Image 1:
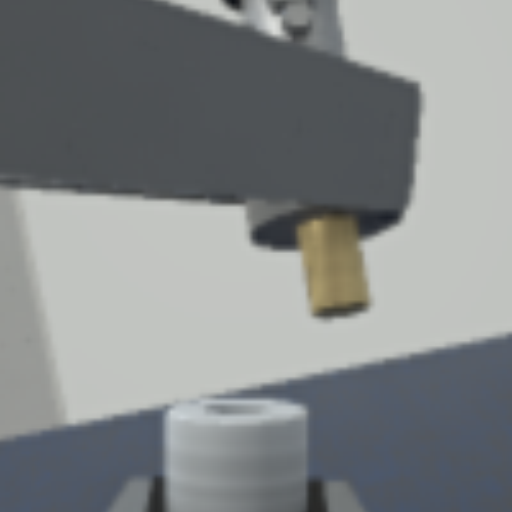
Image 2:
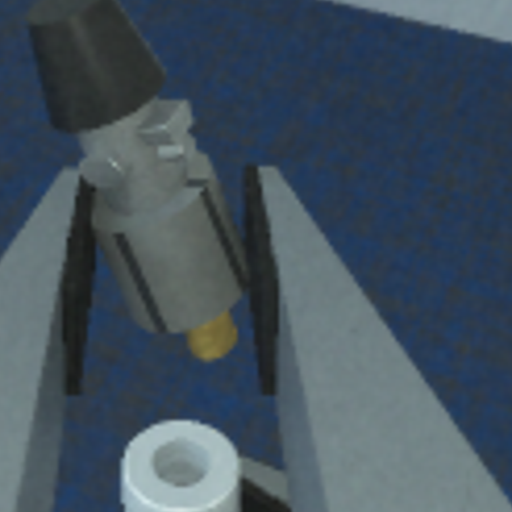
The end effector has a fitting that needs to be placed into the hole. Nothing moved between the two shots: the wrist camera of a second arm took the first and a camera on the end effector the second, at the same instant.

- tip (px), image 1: (341, 311)
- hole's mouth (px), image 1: (237, 408)
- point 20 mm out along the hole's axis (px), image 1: (239, 233)
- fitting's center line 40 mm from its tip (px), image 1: (288, 1)
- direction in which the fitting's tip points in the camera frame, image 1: [0.14, 0.93, -0.35]
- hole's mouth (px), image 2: (181, 462)
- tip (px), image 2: (214, 342)
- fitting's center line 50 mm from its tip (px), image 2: (85, 45)
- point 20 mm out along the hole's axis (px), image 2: (181, 344)
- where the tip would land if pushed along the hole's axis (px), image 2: (214, 404)
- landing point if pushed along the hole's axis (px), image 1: (341, 408)
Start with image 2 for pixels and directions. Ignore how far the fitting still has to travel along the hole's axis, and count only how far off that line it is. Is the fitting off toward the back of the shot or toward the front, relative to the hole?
Toward the back
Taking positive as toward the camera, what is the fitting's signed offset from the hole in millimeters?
-10.9 mm
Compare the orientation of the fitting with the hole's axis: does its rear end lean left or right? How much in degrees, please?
left, 20°
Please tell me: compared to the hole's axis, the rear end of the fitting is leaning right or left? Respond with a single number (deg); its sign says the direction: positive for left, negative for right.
20
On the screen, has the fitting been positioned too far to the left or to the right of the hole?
It has been positioned too far to the right.
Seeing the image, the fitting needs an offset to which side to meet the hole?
The left
